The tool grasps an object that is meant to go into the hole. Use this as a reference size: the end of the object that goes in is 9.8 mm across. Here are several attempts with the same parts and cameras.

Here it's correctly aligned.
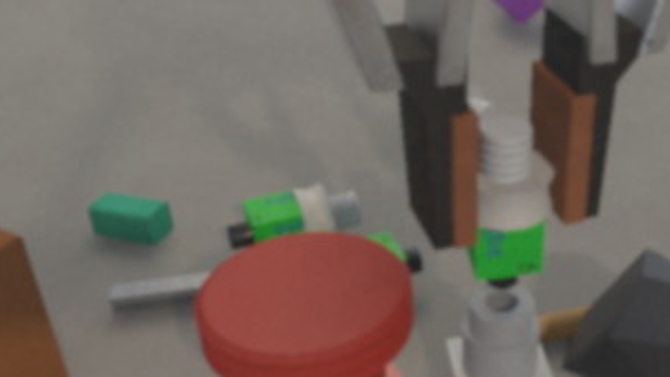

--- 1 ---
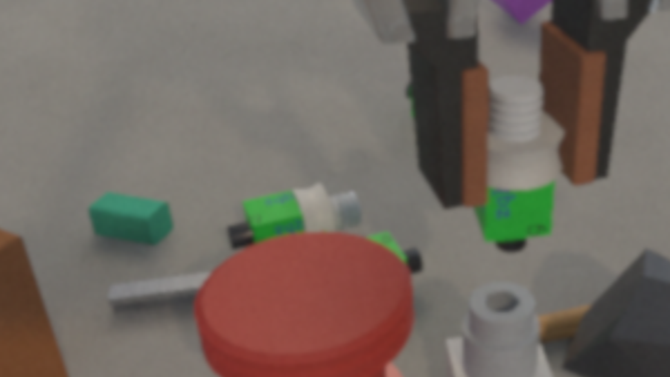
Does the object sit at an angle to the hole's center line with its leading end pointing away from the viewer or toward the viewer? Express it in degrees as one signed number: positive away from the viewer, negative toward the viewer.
0
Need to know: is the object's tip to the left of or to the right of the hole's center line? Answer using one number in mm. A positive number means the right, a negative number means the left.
+2.3
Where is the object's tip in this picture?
(510, 243)

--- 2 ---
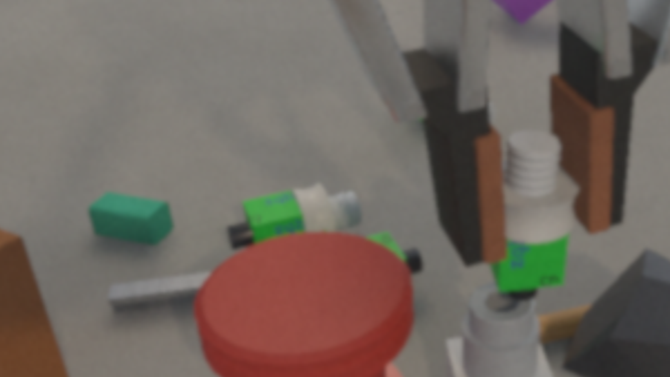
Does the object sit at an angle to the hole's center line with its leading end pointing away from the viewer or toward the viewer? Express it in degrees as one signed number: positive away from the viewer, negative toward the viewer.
-1
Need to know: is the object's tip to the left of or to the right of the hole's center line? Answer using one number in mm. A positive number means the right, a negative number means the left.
+6.1
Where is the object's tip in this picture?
(521, 291)

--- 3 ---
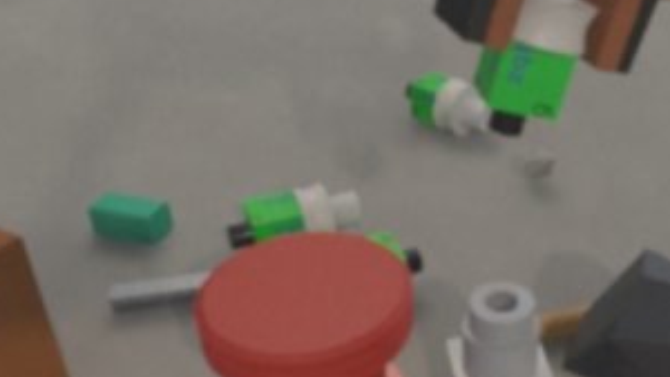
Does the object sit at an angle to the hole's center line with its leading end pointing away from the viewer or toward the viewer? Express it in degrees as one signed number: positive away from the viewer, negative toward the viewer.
-10
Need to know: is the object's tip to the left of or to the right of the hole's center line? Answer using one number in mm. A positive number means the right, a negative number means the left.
-0.5
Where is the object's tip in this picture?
(503, 130)

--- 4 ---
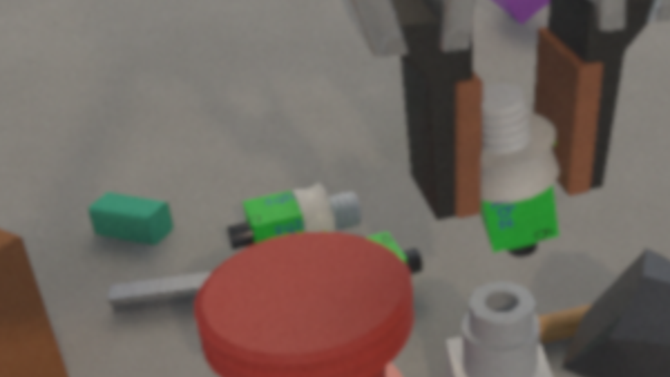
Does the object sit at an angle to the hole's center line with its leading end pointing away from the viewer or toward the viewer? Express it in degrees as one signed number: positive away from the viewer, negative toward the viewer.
+5
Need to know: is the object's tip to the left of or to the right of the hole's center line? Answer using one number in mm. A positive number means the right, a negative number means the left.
+5.7
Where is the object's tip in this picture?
(522, 247)

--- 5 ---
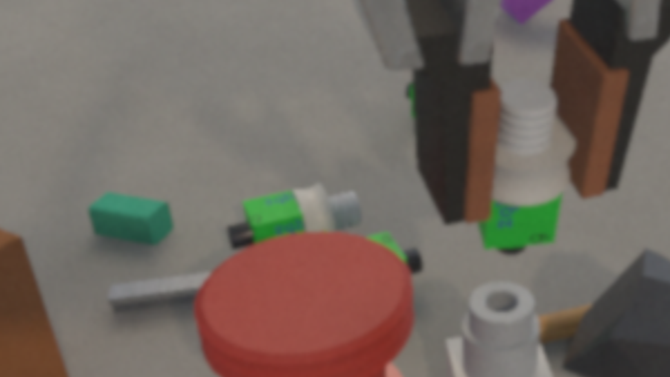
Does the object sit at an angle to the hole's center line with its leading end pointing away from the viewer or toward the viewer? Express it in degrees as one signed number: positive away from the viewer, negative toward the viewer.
+9
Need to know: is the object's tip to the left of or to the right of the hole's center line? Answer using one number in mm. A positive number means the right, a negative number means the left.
+2.0
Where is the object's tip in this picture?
(509, 243)

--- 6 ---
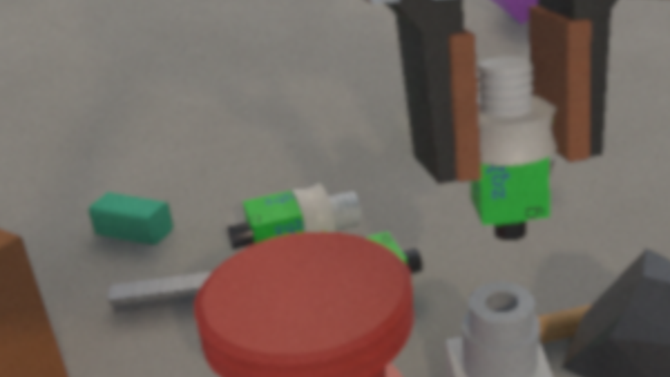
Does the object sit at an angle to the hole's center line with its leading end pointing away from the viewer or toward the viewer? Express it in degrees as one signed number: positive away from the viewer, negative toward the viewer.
-9
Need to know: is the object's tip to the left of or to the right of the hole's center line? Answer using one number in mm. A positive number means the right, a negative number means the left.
+2.0
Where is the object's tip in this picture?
(510, 234)
